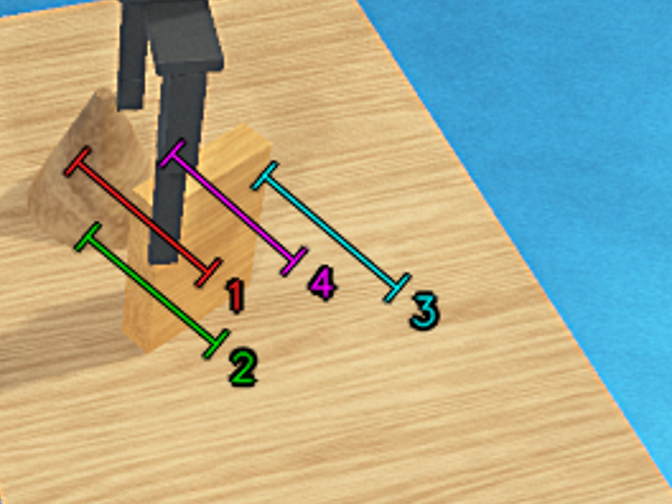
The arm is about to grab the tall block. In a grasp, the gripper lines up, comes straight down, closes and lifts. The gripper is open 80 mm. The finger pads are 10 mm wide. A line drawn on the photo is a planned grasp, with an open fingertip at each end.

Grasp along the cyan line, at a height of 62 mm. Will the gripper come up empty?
Yes
